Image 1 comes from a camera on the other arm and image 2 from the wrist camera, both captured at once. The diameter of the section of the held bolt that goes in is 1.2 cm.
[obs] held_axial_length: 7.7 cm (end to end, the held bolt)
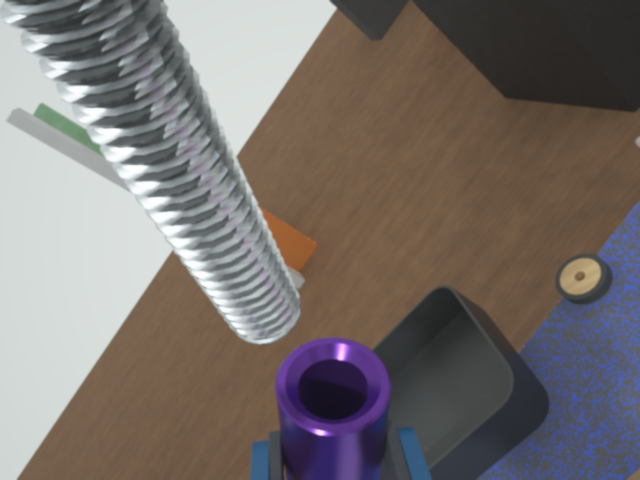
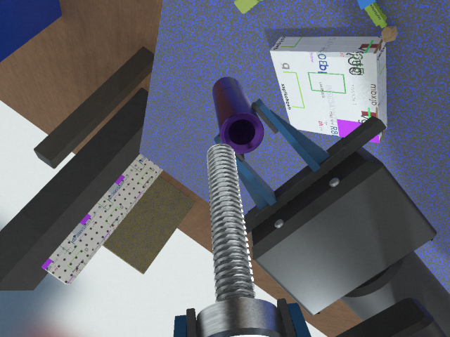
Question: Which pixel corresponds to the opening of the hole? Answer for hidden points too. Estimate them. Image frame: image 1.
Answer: (333, 380)
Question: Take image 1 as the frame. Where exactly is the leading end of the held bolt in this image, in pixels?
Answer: (266, 312)
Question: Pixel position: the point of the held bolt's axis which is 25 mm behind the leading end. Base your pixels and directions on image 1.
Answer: (208, 214)
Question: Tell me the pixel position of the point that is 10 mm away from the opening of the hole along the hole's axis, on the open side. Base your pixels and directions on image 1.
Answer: (333, 342)
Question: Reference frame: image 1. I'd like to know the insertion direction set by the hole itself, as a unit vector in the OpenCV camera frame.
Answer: [0.01, 0.79, 0.62]
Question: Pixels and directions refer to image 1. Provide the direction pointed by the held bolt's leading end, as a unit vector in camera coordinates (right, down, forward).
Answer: [0.20, 0.59, 0.78]
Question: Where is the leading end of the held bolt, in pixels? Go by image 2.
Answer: (220, 153)
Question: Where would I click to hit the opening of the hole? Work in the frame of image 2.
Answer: (242, 133)
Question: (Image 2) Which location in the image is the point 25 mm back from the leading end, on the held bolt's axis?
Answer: (225, 197)
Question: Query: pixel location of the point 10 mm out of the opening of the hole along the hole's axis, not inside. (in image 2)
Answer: (245, 142)
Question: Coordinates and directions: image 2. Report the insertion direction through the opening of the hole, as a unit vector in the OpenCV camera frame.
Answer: [-0.08, -0.44, 0.90]
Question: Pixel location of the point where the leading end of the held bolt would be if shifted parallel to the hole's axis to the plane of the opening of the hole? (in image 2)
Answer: (218, 141)
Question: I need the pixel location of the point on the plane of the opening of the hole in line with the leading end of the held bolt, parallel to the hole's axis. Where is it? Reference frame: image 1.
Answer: (272, 363)
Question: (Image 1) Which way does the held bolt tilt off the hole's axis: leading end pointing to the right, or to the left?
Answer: right
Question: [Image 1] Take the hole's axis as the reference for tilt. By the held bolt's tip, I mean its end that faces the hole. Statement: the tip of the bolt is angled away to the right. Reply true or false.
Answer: true
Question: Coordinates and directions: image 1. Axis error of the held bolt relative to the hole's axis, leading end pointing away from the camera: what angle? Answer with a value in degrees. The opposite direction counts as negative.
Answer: 14
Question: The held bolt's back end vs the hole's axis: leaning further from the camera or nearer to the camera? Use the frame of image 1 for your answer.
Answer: nearer
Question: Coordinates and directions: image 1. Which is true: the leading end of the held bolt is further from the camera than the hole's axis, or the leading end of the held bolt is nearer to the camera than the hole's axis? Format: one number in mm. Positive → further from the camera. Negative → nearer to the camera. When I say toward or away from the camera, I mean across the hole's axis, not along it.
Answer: 4.5
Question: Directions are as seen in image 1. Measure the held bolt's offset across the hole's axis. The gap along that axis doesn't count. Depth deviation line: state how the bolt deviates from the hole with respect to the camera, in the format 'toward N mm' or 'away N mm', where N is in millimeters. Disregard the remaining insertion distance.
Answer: away 4.5 mm
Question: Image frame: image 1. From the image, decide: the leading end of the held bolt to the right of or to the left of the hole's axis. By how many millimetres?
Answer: left, 10.4 mm
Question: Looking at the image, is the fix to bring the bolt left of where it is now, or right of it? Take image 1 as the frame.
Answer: The fix is to bring it right.
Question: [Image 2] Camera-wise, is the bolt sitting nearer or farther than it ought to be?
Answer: farther
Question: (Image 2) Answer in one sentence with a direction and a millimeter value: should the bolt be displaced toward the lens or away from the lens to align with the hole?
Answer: It should be displaced 0.6 mm toward the lens.
